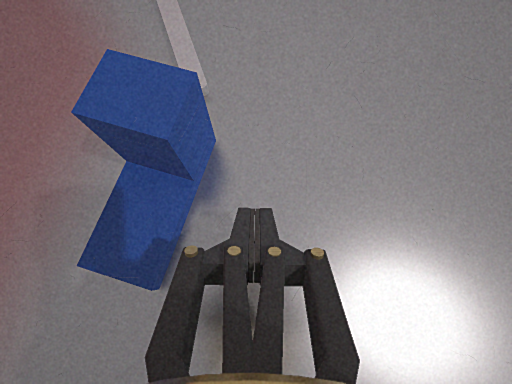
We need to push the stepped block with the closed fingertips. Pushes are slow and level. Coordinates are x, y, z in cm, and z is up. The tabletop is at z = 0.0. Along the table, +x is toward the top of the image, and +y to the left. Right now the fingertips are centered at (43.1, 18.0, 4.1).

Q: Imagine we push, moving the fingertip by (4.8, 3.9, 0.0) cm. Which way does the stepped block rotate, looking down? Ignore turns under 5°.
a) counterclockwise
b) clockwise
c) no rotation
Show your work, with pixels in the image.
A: The push goes from (254, 217) to (179, 125).
In the image, it goes mostly up.
The center of mass is at (155, 155). Projected to the push's height, it's at (144, 143).
The push's line passes right of the center of mass.
Pushing up, right of the center of mass, turns it counterclockwise.
Answer: a
